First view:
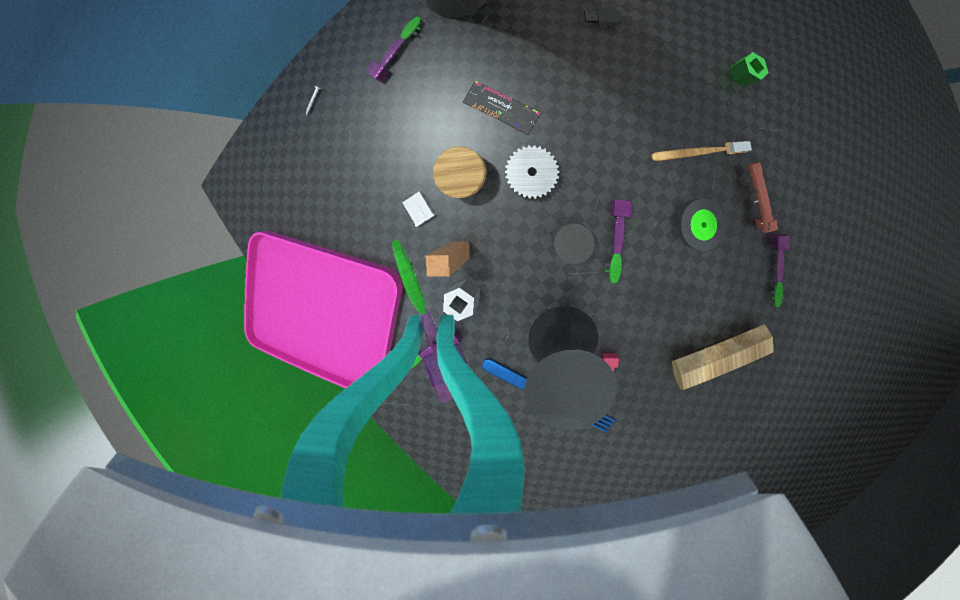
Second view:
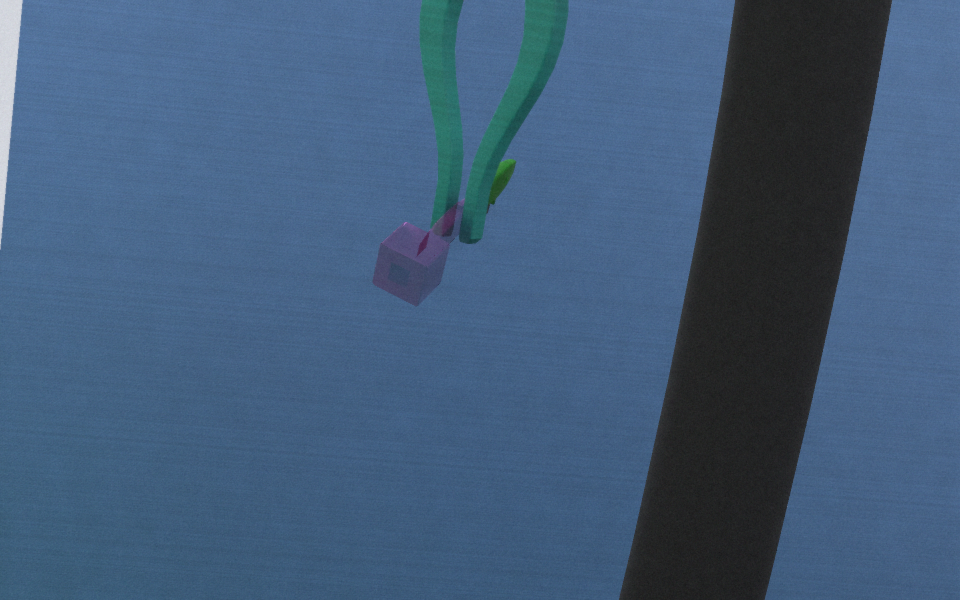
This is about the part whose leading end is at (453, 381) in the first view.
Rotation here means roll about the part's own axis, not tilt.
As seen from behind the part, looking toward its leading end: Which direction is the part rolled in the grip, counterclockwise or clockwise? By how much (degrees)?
Counterclockwise, 19°
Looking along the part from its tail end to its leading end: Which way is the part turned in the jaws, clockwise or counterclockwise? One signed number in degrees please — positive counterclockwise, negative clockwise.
19
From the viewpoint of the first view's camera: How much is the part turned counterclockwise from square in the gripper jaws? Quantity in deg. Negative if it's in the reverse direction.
19
